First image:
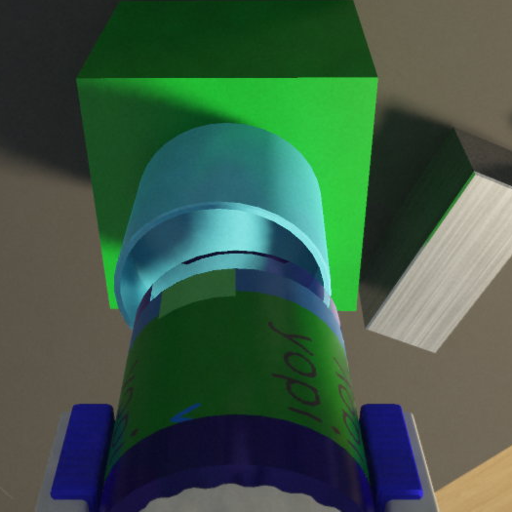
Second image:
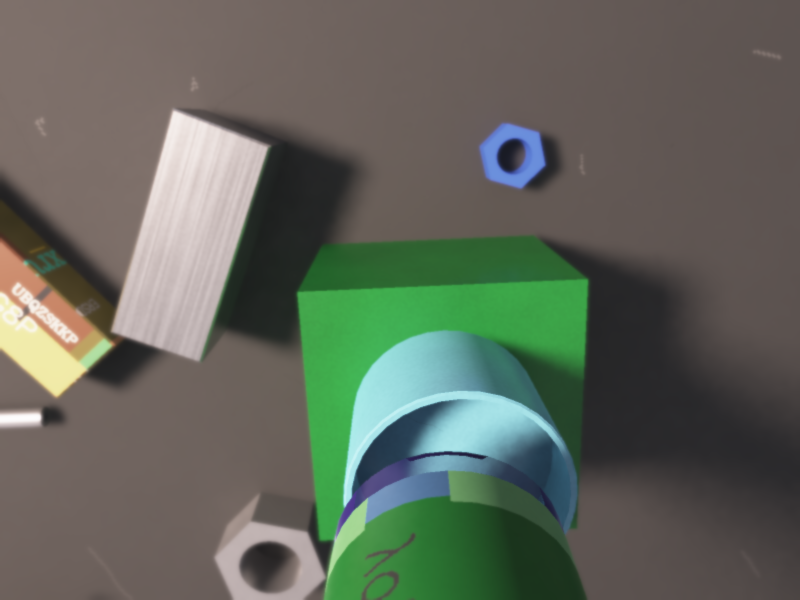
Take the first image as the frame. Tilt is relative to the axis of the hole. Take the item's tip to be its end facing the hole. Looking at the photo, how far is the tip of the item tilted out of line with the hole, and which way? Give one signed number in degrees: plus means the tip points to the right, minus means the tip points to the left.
-2°
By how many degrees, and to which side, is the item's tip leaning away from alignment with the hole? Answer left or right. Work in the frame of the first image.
2 degrees, left
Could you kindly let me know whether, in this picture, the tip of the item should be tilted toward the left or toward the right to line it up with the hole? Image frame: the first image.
The tip should be tilted toward the right.
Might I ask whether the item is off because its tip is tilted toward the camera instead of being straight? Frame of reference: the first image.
No
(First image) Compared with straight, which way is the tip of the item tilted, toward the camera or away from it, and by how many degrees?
Away from the camera, 2°
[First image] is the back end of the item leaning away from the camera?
no
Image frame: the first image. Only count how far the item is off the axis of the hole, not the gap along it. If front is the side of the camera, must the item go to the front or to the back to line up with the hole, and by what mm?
To the back, 1 mm.
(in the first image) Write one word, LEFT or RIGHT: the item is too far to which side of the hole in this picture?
RIGHT
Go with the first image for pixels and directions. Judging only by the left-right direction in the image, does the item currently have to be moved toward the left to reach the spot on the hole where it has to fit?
Yes
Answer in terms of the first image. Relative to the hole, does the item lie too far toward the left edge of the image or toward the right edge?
It lies too far toward the right edge.
